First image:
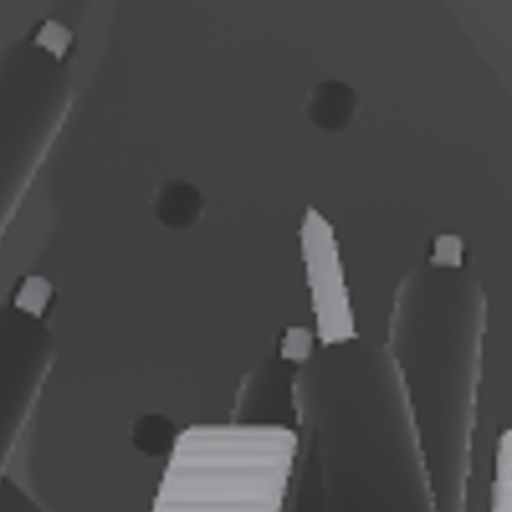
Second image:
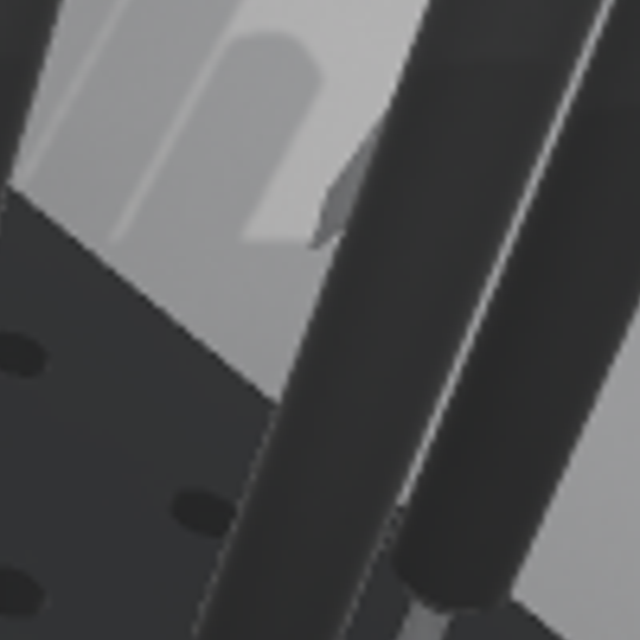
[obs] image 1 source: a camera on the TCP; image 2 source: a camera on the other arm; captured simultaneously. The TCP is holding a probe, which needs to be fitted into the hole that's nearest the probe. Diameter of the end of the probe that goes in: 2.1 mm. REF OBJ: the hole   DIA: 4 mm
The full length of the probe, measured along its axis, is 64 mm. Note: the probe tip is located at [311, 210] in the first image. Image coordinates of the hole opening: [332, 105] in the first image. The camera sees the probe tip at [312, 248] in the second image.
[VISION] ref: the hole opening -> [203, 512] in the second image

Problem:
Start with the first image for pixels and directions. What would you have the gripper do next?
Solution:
Tilt the probe's rear end 13° left, pivoting on its leading end. Then push it straight in.
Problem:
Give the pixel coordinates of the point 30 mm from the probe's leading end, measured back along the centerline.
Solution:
[366, 471]
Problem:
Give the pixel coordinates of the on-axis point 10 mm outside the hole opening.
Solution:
[317, 159]
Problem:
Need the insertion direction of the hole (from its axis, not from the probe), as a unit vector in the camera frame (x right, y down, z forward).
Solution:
[0.00, -0.58, 0.81]
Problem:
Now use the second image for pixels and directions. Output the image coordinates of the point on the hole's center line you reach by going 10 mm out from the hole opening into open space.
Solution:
[258, 363]
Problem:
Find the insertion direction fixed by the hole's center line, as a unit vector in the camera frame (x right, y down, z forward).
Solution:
[-0.33, 0.69, 0.64]
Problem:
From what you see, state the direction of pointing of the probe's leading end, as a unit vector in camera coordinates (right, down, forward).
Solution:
[-0.54, 0.60, 0.59]
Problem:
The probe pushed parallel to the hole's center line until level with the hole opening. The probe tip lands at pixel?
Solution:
[213, 518]
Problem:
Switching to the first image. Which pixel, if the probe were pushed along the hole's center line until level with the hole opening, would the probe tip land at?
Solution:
[338, 111]
